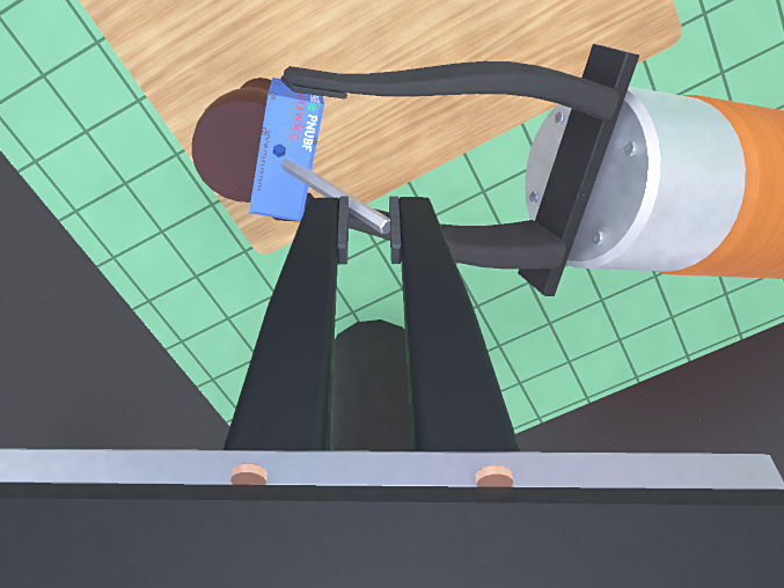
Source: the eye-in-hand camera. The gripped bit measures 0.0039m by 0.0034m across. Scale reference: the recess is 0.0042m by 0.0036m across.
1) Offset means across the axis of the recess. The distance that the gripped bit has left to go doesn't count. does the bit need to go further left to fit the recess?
yes
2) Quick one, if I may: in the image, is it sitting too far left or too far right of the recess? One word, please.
right
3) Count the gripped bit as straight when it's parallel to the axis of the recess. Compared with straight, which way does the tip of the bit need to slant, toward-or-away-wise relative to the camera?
Away from the camera
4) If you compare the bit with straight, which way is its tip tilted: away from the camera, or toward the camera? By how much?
Toward the camera, 2 degrees
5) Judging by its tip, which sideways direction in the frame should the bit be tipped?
Right
